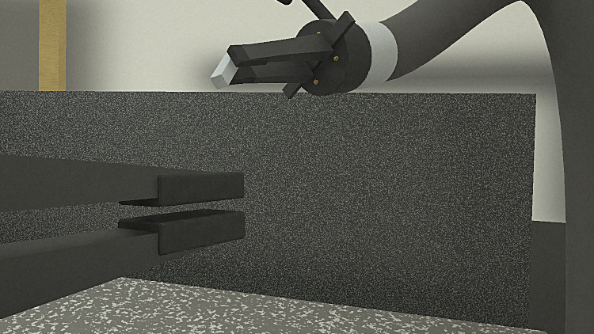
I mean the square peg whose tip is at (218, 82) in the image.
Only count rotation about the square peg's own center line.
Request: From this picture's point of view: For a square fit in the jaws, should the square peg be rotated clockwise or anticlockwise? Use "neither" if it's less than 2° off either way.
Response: Anticlockwise
